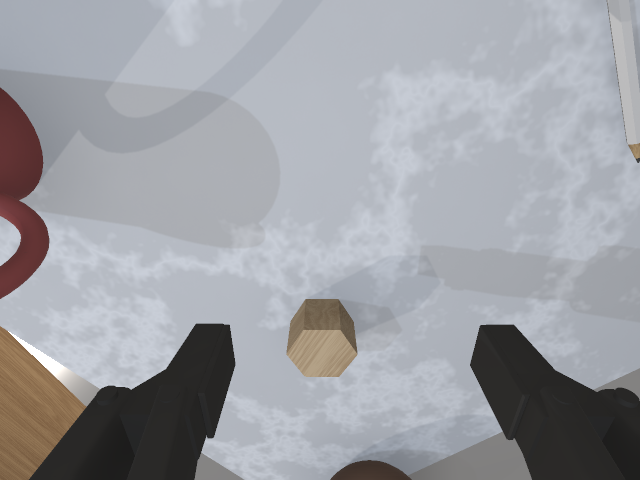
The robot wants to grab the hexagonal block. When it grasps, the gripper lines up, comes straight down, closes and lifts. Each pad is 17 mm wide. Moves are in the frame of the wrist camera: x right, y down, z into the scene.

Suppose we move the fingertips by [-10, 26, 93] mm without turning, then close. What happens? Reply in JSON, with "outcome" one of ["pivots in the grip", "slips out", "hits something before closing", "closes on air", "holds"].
{"outcome": "holds"}

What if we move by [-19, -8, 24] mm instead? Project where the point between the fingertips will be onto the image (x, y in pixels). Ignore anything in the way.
[300, 306]

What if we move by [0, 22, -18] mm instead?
[359, 443]
